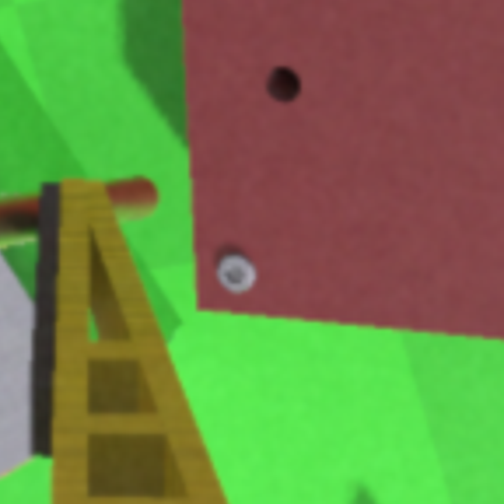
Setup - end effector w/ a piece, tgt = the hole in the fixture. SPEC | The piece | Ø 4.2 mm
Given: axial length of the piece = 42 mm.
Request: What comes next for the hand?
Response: Swing the piece's tail end 16 deg down in the image, pivoting on its tip. Move the piece 2.3 mm right and 0.8 mm down in the image. Then guide it straight in.
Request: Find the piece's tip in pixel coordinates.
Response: [139, 196]
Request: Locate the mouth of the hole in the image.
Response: [283, 84]
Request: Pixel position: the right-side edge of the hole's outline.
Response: [301, 86]
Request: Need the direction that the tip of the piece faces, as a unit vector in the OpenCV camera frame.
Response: [0.35, 0.12, 0.93]
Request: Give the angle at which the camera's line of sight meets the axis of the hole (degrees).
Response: 23 deg
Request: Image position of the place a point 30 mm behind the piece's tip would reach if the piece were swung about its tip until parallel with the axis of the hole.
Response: [20, 312]
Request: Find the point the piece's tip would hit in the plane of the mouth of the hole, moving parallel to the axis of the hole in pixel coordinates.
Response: [263, 75]
